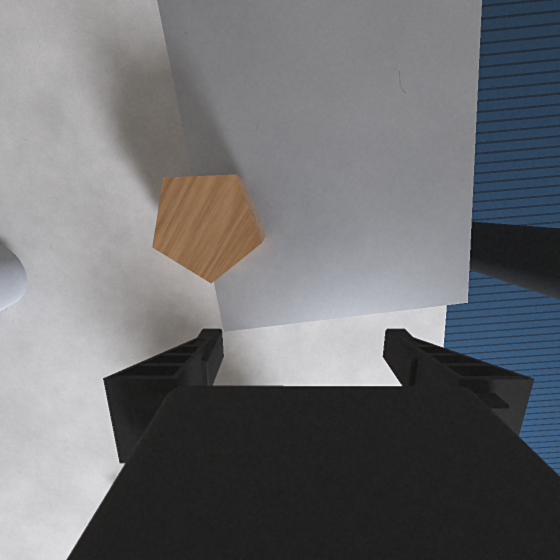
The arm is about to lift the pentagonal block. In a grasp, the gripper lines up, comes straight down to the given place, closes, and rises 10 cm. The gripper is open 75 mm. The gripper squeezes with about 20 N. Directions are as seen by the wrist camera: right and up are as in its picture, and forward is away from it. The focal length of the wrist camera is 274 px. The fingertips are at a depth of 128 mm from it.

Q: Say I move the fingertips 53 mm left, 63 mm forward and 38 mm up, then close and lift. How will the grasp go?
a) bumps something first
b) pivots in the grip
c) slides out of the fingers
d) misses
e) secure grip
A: c
